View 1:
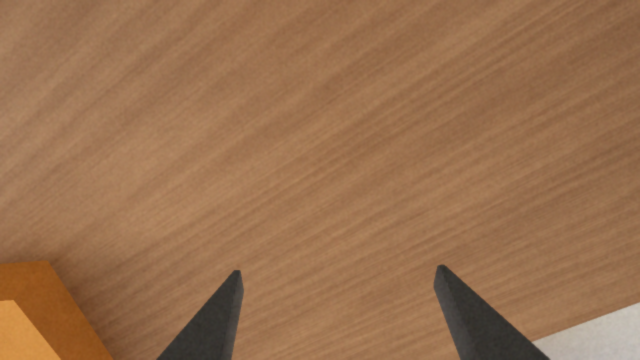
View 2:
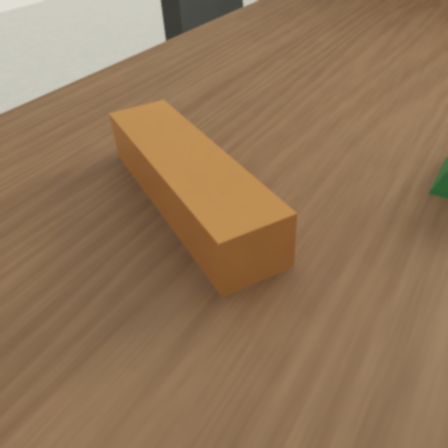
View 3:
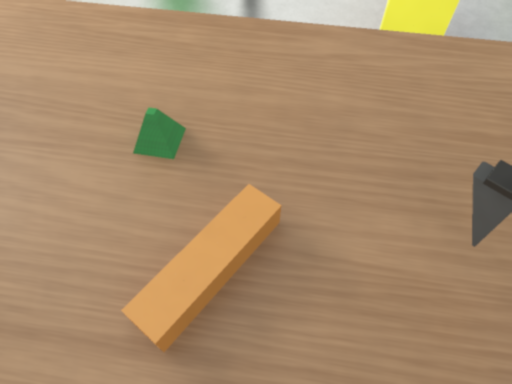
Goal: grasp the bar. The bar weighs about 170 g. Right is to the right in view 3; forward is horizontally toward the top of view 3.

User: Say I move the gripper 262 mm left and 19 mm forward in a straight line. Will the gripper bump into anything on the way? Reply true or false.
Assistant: false
